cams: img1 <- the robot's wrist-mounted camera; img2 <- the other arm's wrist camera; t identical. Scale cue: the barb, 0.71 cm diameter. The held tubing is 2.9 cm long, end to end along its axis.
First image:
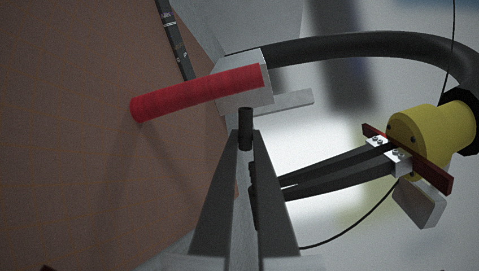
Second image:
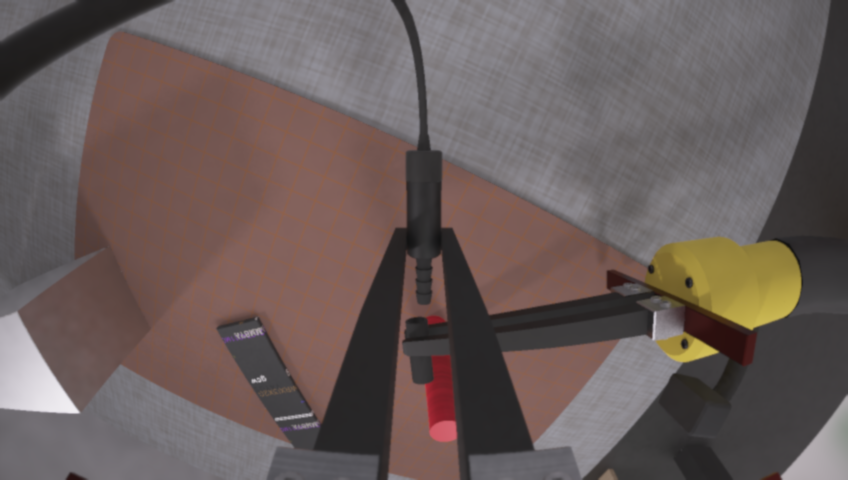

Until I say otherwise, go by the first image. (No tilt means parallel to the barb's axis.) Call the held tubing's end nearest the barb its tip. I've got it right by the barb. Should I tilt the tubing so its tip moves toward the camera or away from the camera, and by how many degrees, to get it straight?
Tip toward the camera, 6.6°

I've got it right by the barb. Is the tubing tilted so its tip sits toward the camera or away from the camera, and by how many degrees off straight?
Tip away from the camera, 6.6°

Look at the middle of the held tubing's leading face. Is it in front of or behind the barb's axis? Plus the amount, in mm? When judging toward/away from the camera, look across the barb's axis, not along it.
Behind, 3.5 mm

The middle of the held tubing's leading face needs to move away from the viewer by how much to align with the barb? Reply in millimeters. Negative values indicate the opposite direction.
-3.5

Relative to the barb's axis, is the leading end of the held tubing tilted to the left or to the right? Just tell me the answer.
Left
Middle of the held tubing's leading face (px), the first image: (245,148)
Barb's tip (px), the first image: (252,162)
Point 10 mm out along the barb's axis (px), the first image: (249,149)
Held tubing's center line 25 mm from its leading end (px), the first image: (245,114)
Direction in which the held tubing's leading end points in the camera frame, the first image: [0.00, 0.92, 0.40]
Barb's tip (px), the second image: (423,302)
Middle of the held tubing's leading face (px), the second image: (416,320)
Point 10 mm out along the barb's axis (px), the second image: (423,323)
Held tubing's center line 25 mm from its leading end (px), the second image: (422,372)
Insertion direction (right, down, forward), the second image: [0.00, -0.96, -0.28]
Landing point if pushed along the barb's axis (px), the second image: (416,299)
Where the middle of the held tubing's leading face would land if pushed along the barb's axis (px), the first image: (247,161)

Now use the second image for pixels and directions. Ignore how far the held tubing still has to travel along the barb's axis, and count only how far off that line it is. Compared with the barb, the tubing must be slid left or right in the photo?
Right

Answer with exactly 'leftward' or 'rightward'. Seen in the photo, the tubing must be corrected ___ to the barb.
rightward

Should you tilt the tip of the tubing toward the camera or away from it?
toward
